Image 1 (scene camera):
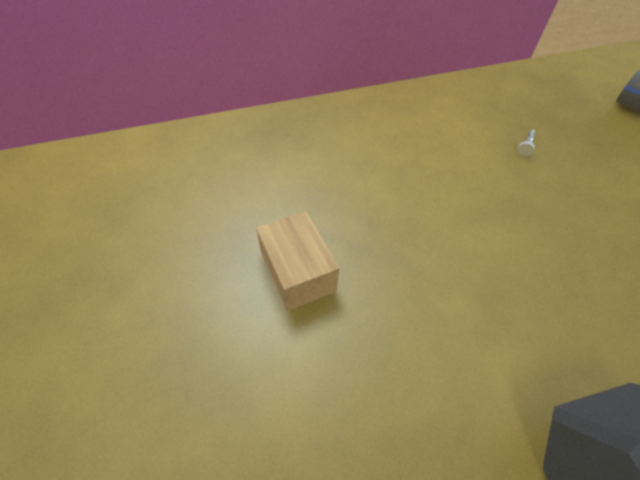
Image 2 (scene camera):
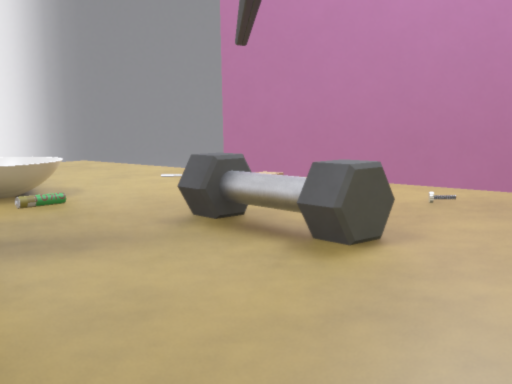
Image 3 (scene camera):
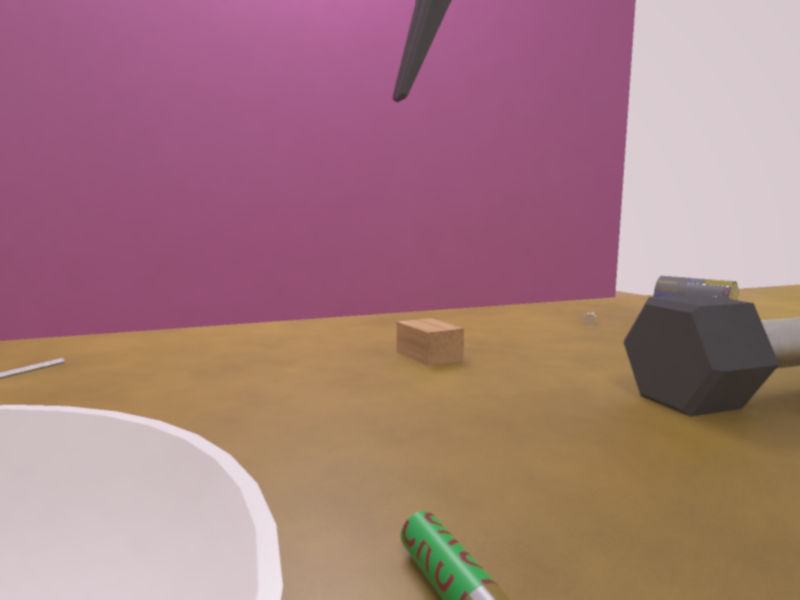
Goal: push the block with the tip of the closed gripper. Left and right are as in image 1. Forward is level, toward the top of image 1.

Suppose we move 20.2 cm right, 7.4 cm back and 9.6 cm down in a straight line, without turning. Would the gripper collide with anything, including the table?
No.
